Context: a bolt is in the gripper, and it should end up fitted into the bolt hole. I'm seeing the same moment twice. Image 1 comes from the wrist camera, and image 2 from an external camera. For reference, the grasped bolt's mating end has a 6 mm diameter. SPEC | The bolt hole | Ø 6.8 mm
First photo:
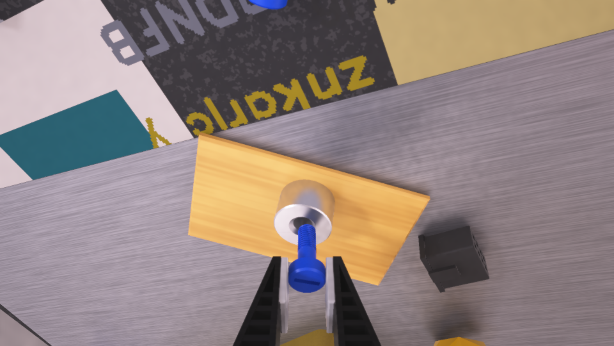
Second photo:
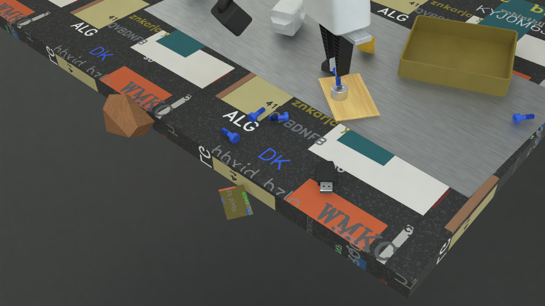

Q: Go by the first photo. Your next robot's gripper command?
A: Swing the bolt's back end 7 deg left and 3 deg away from the camera, pivoting on its leading end. Shift the bolt 2 mm left and 1 mm away from the camera. Then slide it straight in.
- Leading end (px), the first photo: [306, 230]
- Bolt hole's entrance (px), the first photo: [302, 226]
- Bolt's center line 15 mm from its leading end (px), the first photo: [306, 264]
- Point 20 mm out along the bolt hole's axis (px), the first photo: [293, 273]
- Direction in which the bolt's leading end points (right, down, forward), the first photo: [0.00, -0.60, 0.80]
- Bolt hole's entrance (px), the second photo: [339, 87]
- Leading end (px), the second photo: [338, 85]
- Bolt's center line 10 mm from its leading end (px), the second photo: [338, 77]
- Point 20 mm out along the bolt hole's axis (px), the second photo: [340, 73]
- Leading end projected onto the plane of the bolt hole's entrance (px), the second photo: [338, 86]
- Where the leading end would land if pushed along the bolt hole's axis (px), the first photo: [307, 226]
